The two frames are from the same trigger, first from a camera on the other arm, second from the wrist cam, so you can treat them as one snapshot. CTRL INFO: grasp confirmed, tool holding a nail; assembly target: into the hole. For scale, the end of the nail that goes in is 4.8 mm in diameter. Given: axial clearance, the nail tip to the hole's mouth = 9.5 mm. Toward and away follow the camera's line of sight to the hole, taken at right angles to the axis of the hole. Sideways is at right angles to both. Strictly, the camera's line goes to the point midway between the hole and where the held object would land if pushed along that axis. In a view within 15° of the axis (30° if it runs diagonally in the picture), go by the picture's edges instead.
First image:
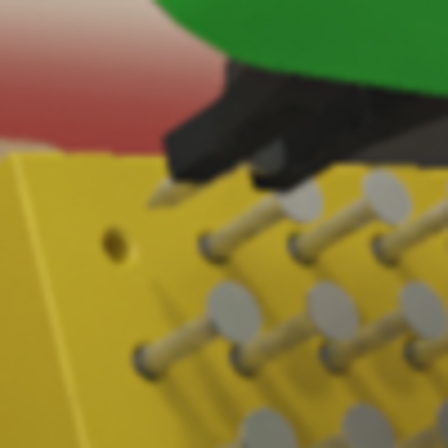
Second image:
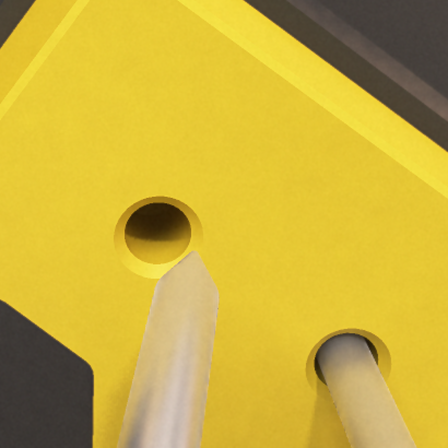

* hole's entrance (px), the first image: (119, 246)
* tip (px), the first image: (147, 207)
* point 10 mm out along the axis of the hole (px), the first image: (153, 224)
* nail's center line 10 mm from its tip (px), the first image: (177, 189)
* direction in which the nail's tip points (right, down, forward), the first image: [-0.40, 0.29, 0.87]
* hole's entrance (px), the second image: (158, 238)
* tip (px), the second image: (194, 254)
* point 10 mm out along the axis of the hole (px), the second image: (167, 289)
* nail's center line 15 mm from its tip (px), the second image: (176, 351)
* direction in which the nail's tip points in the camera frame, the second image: [0.15, -0.34, 0.93]
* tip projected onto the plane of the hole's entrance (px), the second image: (183, 208)
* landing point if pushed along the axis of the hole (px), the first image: (115, 229)

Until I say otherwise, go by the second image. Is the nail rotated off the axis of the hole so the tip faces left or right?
right

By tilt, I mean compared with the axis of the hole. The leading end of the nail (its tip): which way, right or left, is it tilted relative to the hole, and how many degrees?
Right, 10°

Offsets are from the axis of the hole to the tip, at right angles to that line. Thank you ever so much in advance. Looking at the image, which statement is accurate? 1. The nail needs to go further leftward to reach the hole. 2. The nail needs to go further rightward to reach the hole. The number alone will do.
1

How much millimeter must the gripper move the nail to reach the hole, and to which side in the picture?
2.6 mm to the left

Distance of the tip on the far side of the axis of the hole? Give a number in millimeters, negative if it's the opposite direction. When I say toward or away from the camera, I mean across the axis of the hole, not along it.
-2.2

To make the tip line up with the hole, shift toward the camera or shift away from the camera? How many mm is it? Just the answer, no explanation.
2.2 mm away

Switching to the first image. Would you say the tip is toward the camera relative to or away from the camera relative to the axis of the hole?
away

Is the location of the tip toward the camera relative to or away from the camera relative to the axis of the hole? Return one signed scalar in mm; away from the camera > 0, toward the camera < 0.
+1.7

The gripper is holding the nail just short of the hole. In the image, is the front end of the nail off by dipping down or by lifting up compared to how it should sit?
up

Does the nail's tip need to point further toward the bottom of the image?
Yes
